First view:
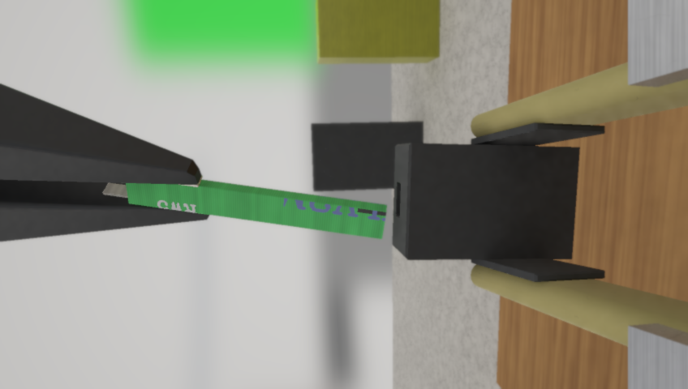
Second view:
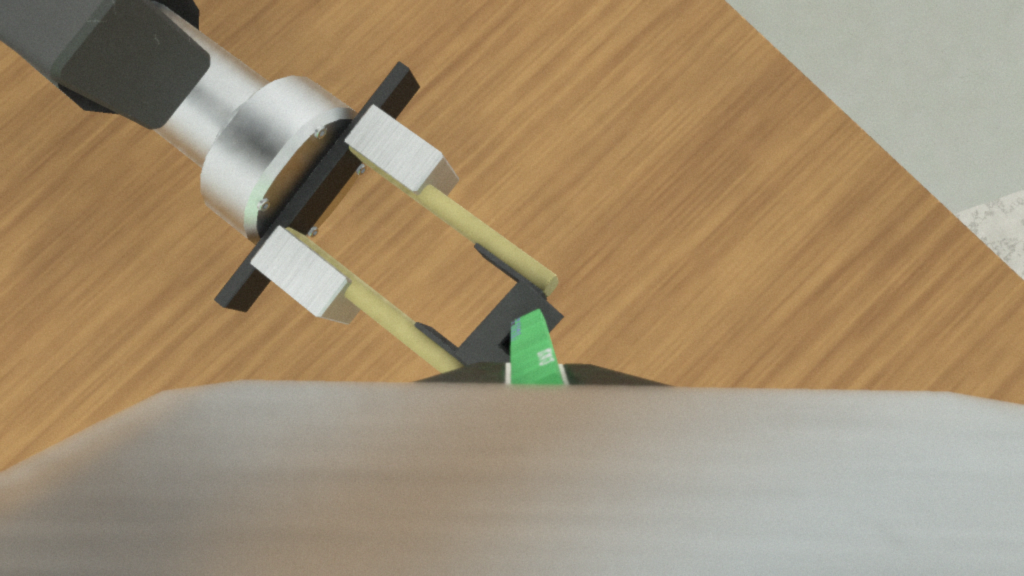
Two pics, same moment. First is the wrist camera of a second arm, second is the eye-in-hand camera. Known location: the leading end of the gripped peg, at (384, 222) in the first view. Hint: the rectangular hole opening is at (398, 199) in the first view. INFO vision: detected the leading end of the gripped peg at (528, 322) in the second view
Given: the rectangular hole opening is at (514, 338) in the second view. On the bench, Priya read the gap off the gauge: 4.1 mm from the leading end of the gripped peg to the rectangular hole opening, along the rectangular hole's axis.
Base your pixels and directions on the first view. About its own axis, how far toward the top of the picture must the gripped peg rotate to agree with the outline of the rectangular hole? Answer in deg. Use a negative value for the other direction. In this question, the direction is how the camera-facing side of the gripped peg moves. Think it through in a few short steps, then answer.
Across its tip, its midline runs from (382, 235) to (386, 207)
Matched to the rectangular hole, that would run from (382, 238) to (386, 205)
So it's rolled about 22° toward the bottom of the picture
Final answer: 22
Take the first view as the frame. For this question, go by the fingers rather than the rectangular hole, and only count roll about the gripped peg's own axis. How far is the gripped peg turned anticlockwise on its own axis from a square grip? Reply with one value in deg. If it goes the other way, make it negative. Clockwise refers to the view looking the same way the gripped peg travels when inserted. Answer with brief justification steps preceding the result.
Across its tip, its midline runs from (382, 235) to (386, 207)
Square in the fingers, that would run from (382, 230) to (386, 212)
So it's rolled about 27° anticlockwise
Final answer: 27
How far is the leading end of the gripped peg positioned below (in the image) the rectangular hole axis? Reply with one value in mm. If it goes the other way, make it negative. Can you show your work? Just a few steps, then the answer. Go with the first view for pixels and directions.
Tip at (384, 222), rectangular hole at (398, 199)
Gap along the axis ≈ 4.1 mm
Pushed straight in, it lands at (397, 222)
Its miss has a component of 22.2 px toward the bottom of the picture
Scale that way ≈ 3.25 px/mm
Offset = 22.2 / 3.25 = 6.8 mm
Final answer: 6.8
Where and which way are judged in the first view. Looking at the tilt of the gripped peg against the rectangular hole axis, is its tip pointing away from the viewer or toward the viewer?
Toward
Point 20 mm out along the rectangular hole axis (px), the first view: (333, 199)
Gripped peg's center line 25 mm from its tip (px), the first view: (304, 210)
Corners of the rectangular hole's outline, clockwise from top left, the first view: (396, 182), (400, 183), (399, 217), (395, 215)
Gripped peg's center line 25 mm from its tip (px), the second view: (530, 337)
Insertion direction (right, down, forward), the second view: [0.05, 0.07, 1.00]
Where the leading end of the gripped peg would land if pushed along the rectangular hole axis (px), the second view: (528, 322)
